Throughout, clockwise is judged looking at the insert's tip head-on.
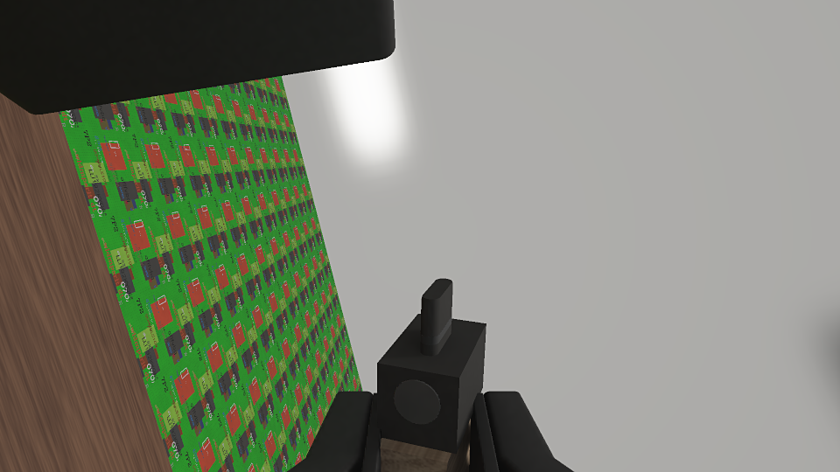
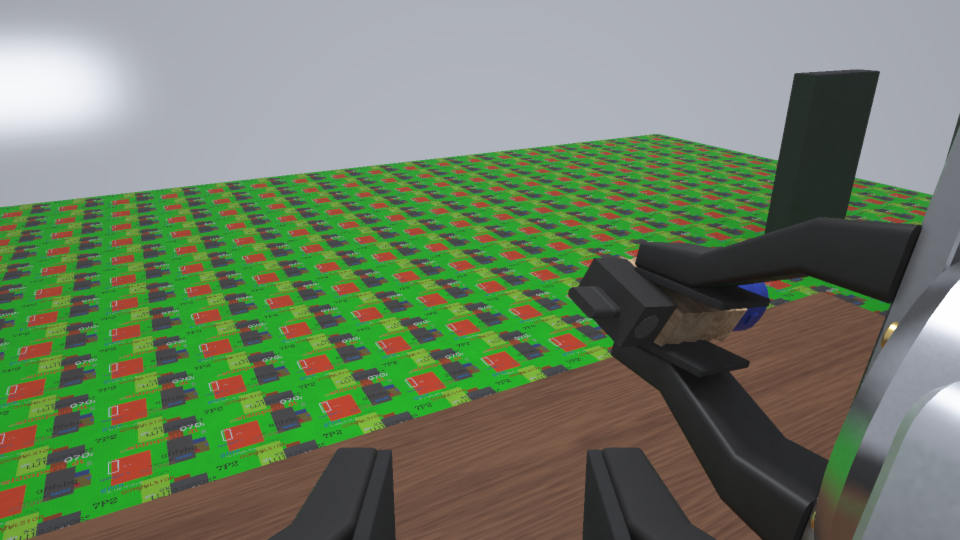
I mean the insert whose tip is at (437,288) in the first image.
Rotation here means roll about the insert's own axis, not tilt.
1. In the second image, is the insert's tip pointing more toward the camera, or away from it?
toward

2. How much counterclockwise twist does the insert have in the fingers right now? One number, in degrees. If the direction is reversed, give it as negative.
-18

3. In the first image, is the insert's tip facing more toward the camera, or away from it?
toward

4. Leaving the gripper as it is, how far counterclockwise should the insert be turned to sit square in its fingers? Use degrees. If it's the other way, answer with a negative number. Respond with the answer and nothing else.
18
